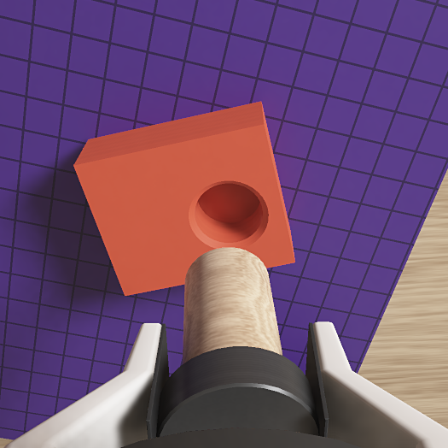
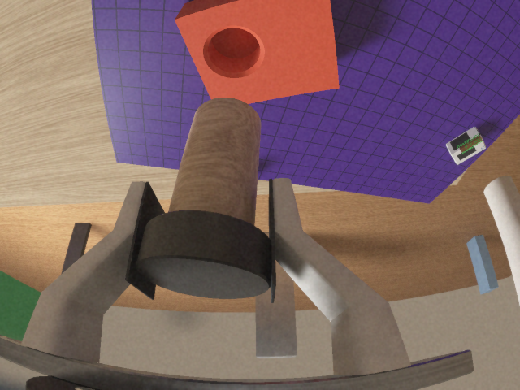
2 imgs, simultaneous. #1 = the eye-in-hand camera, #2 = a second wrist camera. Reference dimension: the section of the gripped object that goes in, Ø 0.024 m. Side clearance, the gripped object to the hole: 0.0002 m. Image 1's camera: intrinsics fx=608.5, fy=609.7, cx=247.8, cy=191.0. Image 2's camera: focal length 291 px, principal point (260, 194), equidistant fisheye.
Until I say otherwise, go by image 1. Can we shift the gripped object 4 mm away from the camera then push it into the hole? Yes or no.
No. Tilt the gripped object's back end 3 degrees left, pivoting on its tip. Then make that move, and push it straight in.
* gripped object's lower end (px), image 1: (227, 282)
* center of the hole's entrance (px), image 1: (228, 216)
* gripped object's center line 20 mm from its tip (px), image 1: (230, 329)
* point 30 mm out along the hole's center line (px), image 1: (227, 264)
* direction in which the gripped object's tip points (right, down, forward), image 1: [-0.07, -0.46, 0.89]
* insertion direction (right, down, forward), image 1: [-0.02, -0.46, 0.89]
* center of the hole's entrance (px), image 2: (233, 53)
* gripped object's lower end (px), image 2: (227, 124)
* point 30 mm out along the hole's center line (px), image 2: (229, 89)
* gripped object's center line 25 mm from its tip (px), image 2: (217, 180)
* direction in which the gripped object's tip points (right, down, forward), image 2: [0.05, -0.83, 0.56]
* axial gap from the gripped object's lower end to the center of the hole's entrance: 45 mm
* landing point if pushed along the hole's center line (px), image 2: (234, 60)
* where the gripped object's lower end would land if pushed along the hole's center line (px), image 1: (228, 206)
